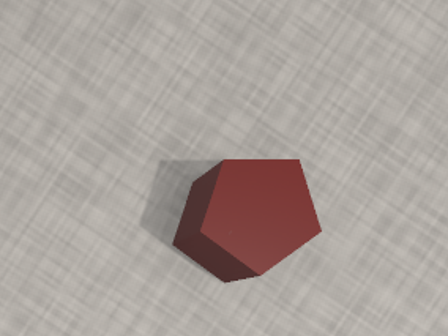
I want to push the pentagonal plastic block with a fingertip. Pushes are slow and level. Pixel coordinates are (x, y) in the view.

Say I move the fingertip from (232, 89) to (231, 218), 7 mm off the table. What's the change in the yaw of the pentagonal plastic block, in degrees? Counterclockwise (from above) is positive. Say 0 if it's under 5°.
0
